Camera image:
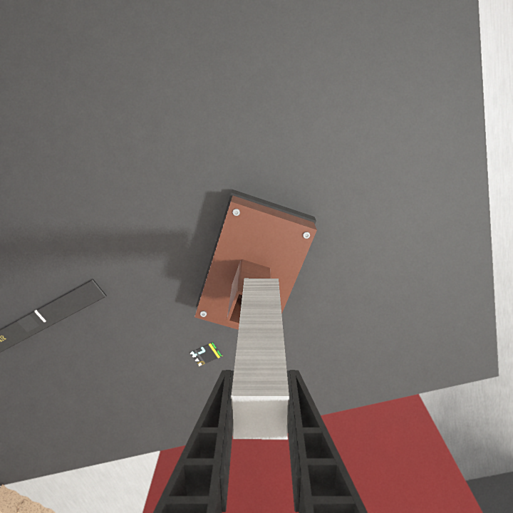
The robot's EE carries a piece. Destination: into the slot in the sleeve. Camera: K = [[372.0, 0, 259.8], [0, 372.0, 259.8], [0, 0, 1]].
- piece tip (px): x=261, y=293
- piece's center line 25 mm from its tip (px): x=261, y=317
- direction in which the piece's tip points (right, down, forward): [0.01, -0.38, 0.92]
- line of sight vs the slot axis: 31 degrees
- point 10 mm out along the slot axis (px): x=249, y=321
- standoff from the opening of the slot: 11.2 mm
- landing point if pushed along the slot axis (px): x=261, y=284
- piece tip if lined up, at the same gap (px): x=248, y=322

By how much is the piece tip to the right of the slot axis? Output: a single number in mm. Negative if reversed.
6.5

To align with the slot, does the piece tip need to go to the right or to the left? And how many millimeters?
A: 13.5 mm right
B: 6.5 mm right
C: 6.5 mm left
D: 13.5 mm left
C

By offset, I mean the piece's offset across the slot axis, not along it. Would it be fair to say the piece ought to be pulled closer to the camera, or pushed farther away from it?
pushed

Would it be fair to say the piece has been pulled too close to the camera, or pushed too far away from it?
pulled

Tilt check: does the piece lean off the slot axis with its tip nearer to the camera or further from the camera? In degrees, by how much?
1 degree further

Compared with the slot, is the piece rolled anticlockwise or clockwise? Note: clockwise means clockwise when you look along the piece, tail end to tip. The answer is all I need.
anticlockwise

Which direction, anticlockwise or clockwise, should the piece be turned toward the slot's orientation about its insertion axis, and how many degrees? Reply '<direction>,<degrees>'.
clockwise,19
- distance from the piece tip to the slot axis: 19.9 mm
